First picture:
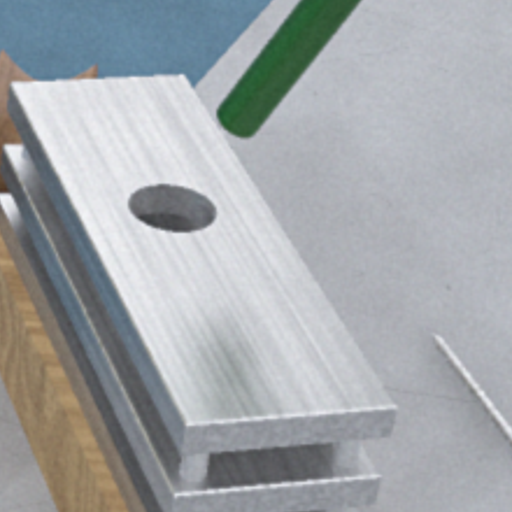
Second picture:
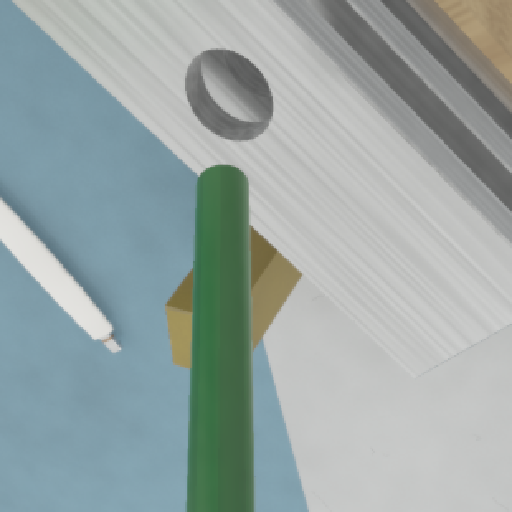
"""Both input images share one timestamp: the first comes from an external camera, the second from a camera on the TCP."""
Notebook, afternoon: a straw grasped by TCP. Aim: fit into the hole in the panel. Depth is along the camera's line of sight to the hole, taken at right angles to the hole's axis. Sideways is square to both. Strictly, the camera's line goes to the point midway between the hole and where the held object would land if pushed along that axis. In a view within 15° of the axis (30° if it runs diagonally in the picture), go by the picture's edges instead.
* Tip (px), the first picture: (237, 120)
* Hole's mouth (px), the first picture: (172, 208)
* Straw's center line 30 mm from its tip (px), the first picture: (311, 25)
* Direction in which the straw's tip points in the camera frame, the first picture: [-0.38, 0.57, 0.72]
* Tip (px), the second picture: (222, 186)
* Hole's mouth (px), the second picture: (228, 96)
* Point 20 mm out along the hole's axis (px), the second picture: (180, 153)
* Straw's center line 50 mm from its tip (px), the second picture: (221, 408)
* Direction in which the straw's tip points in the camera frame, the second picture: [0.02, -0.82, 0.57]
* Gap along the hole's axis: 2.62 cm
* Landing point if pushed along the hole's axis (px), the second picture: (283, 107)
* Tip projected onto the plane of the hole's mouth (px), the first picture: (218, 229)
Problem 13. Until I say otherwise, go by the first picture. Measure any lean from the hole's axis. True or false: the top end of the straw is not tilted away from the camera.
True
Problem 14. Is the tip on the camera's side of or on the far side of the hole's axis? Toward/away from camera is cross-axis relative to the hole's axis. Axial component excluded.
Camera's side
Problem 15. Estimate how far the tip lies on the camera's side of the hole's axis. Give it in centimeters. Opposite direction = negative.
0.55
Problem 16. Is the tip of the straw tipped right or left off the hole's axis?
Left
